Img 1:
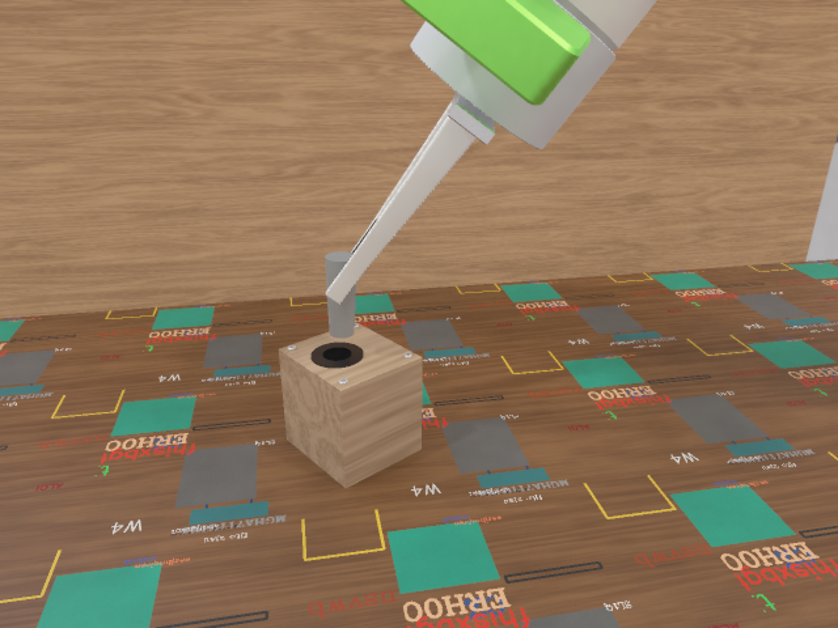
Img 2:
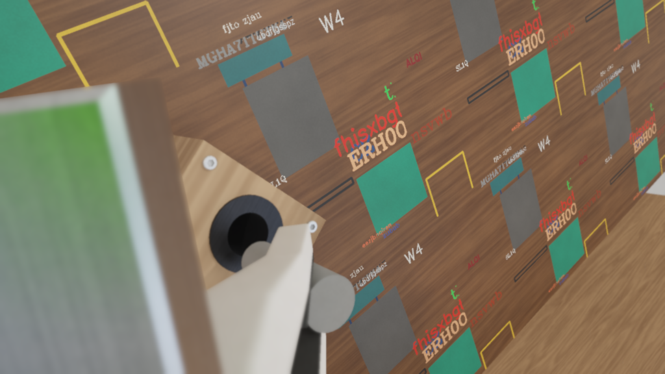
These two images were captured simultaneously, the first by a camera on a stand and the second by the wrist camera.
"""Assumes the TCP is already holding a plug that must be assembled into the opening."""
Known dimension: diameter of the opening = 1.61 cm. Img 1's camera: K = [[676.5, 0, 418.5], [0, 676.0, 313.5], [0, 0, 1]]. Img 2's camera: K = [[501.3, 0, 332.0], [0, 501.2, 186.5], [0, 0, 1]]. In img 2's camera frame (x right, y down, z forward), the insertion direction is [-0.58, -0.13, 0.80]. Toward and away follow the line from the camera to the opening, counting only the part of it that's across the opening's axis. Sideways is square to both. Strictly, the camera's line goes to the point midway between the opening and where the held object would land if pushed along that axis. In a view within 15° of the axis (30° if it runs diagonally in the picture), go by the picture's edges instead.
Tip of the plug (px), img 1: [341, 332]
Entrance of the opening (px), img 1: [337, 353]
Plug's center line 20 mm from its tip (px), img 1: [341, 299]
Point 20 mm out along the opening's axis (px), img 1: [335, 320]
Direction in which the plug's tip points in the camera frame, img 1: [-0.03, 0.91, 0.41]
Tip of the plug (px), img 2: [259, 260]
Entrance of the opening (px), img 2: [248, 234]
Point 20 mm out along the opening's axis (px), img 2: [275, 247]
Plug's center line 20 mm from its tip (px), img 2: [287, 277]
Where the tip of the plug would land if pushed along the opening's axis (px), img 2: [247, 253]
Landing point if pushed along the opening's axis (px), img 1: [342, 348]

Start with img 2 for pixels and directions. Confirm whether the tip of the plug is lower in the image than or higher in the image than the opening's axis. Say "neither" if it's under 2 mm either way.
Lower

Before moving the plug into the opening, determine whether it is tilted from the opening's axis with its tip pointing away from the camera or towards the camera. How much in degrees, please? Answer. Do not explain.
1° away

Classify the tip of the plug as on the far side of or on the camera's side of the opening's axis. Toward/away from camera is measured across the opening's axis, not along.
Far side

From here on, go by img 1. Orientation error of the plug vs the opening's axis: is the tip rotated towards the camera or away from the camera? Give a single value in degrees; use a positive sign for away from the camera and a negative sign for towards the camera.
0
